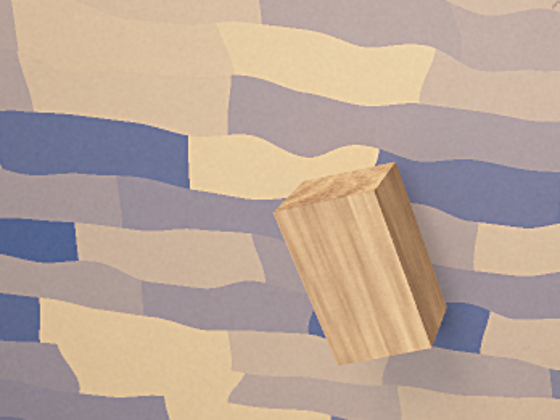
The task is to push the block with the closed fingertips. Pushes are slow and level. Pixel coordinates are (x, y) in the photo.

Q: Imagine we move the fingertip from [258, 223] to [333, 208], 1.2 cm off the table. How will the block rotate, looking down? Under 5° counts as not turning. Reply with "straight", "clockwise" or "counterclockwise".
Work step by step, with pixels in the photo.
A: In the photo, it goes mostly right.
The center of mass is at [366, 263].
The push's line passes above the center of mass.
Pushing right, above the center of mass, turns it clockwise.
Answer: clockwise
